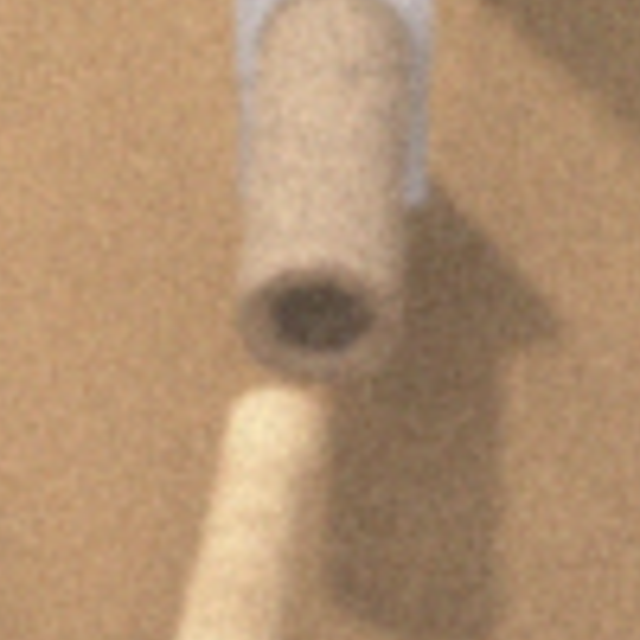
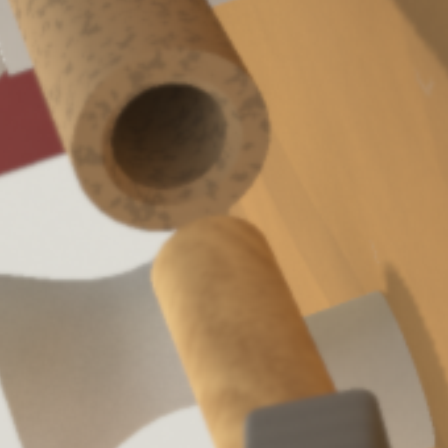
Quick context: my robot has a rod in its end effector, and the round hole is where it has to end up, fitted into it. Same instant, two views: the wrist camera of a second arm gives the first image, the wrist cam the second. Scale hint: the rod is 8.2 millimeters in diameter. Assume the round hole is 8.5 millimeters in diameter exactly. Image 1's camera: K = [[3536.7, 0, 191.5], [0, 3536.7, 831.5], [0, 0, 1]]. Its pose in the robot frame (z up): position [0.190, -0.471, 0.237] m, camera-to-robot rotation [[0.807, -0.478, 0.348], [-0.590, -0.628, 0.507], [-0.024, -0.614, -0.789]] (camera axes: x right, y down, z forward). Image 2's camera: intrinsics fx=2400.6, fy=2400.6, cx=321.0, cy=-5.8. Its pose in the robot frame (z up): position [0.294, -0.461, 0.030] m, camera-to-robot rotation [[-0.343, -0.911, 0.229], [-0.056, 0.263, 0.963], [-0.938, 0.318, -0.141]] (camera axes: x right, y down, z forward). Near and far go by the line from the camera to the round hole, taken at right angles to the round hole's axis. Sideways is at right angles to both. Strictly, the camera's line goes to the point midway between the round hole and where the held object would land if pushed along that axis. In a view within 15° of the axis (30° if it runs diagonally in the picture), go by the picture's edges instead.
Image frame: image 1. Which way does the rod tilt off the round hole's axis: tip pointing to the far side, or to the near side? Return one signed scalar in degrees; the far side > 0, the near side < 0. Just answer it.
0

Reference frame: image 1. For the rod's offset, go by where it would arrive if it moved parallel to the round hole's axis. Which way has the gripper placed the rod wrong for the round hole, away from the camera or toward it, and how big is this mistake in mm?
Toward the camera, 0.7 mm.

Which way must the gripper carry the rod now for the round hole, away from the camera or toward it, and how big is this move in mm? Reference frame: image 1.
Away from the camera, 0.7 mm.

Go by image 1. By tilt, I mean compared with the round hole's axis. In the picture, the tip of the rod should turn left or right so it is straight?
left

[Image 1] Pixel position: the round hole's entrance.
(319, 326)

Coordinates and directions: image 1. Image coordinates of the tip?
(278, 425)

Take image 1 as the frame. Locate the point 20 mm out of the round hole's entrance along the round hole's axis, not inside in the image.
(310, 492)

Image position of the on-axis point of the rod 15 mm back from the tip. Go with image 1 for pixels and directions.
(249, 553)

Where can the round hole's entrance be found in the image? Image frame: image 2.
(171, 141)

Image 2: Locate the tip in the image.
(211, 266)

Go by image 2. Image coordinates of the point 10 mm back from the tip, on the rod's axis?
(249, 356)

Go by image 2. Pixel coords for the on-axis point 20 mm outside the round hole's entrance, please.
(236, 277)

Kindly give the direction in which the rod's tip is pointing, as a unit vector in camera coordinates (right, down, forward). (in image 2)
[-0.28, -0.48, 0.83]

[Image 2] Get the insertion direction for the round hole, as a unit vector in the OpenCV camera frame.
[-0.26, -0.38, 0.89]

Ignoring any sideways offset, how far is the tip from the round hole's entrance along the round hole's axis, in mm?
13.0 mm

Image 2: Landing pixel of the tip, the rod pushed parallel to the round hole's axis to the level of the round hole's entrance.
(171, 180)

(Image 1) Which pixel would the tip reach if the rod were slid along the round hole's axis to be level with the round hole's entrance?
(285, 318)
